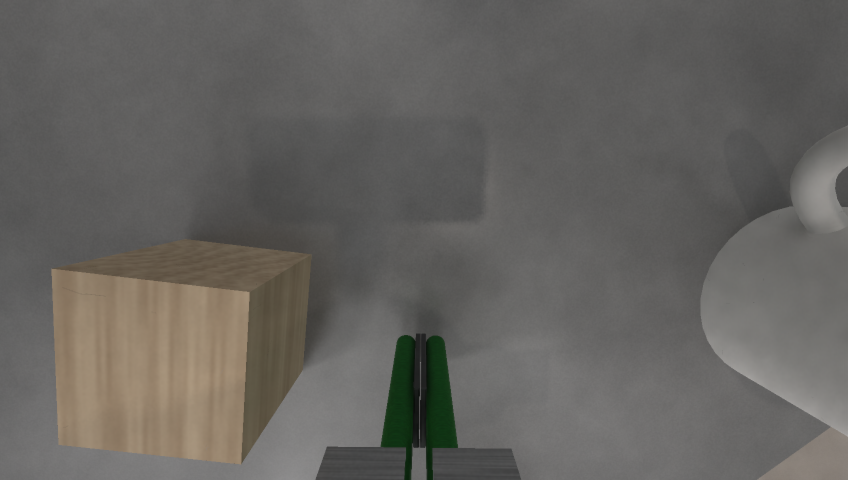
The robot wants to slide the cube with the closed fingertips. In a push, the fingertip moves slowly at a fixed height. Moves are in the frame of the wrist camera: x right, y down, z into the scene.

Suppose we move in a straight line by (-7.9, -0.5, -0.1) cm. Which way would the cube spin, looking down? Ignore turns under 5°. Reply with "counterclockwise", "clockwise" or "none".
clockwise

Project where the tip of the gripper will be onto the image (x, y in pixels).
(217, 343)

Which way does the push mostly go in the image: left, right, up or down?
left

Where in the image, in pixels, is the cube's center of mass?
(208, 332)

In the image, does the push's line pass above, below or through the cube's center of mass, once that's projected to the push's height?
Below it

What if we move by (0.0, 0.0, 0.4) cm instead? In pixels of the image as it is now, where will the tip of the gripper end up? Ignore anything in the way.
(420, 353)

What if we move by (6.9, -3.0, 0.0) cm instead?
(596, 281)

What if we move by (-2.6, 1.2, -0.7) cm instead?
(351, 394)
